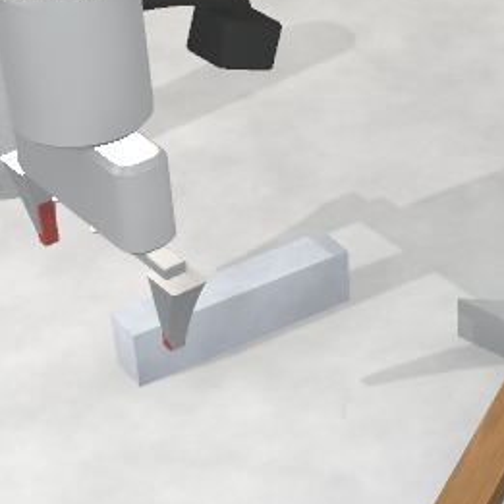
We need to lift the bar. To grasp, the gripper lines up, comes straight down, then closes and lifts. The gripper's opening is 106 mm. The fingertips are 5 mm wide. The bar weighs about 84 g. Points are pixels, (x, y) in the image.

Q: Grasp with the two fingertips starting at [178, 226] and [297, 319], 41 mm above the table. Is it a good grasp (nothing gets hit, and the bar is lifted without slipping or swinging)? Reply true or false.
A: false
